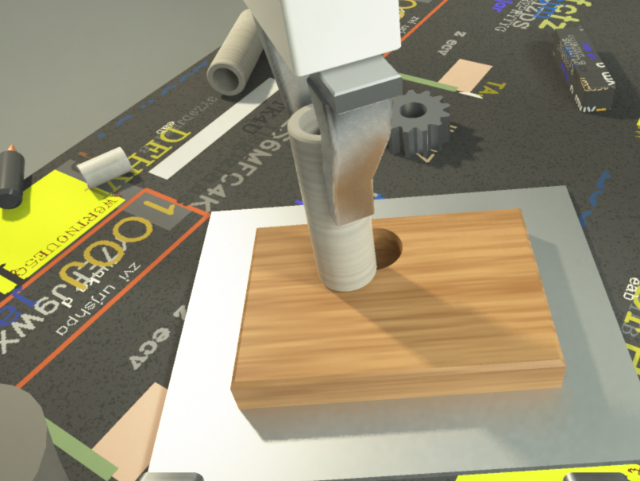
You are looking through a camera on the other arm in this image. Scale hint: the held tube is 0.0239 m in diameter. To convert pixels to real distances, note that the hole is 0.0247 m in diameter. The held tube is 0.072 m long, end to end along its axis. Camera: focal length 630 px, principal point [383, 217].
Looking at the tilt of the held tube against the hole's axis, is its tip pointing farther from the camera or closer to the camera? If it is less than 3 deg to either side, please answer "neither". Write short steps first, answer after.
Tip at [347, 268]
20 mm back along its center line: [341, 233]
If it were straight, that would be at [341, 233]
The difference has a component of 0.0 px farther from the camera
At about 1.81 px/mm, that's 0.0 / 1.81 = 0.0 mm
Its top leans asin(0.0 / 20) = 0° that way
Final answer: neither
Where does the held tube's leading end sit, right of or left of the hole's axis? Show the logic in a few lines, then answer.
Tip at [347, 268], hole at [373, 248]
Gap along the axis ≈ 1.3 mm
Pushed straight in, it lands at [347, 270]
Its miss has a component of 28.6 px left
Scale that way ≈ 2.42 px/mm
Offset = 28.6 / 2.42 = 11.8 mm
Final answer: left
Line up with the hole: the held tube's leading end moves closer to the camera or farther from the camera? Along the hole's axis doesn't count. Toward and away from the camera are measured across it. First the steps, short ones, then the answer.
Tip at [347, 268], hole at [373, 248]
Gap along the axis ≈ 1.3 mm
Pushed straight in, it lands at [347, 270]
Its miss has a component of 18.8 px closer to the camera
Scale that way ≈ 1.76 px/mm
Offset = 18.8 / 1.76 = 10.7 mm
Final answer: farther
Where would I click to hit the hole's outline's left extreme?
[344, 252]
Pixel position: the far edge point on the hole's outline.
[370, 228]
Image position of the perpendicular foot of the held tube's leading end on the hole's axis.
[373, 246]
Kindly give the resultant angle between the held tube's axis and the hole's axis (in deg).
0 deg
